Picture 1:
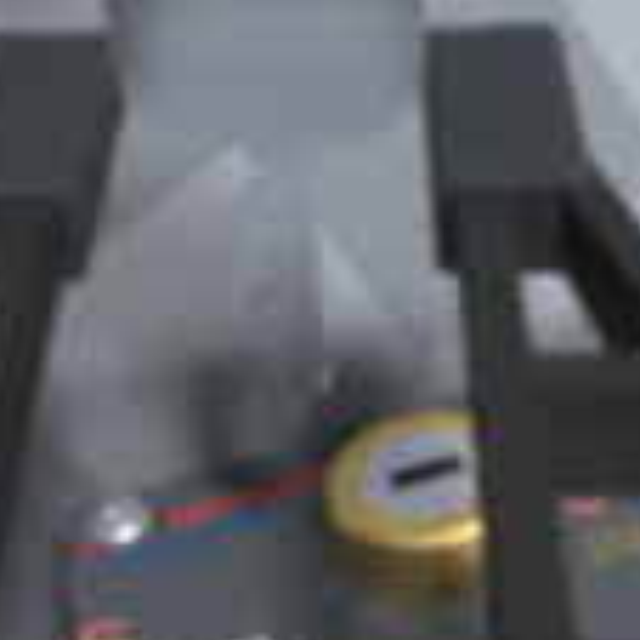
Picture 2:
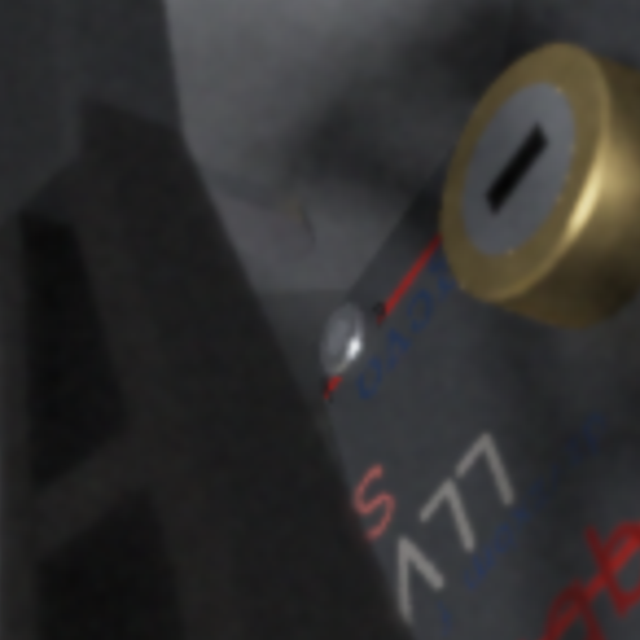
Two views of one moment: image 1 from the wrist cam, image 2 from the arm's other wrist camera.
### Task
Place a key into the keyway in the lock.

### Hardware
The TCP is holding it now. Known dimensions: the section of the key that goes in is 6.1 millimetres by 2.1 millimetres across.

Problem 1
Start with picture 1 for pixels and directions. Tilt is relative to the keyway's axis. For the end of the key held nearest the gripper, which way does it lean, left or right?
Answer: right
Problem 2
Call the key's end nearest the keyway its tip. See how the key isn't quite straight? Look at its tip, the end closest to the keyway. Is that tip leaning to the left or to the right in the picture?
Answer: Left
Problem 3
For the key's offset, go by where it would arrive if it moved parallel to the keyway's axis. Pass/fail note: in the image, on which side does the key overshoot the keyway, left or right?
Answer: Left
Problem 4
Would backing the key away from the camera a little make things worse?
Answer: No
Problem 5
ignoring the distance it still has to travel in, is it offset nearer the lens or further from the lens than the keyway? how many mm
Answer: nearer the lens, 2.0 mm
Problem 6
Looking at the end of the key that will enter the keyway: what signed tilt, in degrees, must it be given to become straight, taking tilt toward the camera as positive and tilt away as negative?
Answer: 8°
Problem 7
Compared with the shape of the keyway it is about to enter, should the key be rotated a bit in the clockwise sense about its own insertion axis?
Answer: No
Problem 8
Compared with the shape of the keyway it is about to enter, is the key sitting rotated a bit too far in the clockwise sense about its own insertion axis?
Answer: Yes
